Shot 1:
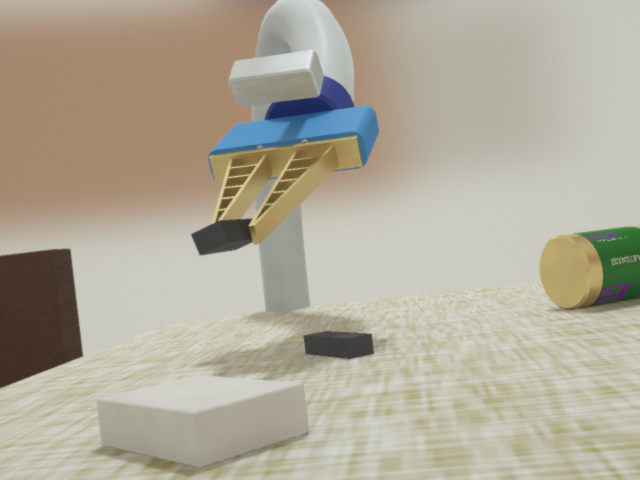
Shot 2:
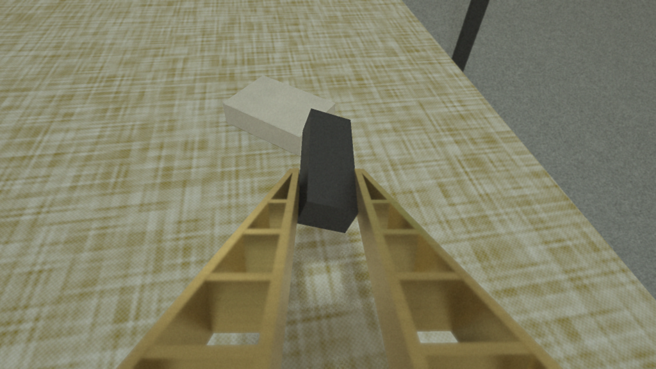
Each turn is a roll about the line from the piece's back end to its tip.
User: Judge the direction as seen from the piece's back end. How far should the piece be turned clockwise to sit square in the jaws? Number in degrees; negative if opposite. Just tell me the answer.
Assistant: -18
